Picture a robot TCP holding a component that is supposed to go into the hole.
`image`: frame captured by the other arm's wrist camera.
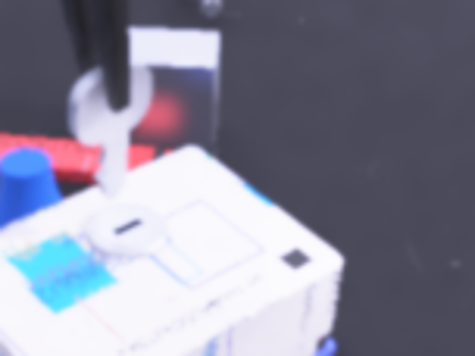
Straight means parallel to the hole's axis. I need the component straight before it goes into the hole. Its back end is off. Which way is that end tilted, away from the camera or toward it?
Toward the camera.
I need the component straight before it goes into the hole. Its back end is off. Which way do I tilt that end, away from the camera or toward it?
Away from the camera.
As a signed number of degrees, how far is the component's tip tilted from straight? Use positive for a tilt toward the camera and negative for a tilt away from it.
-10°
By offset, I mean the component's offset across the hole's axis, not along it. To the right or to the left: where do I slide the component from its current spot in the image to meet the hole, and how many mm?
To the right, 4 mm
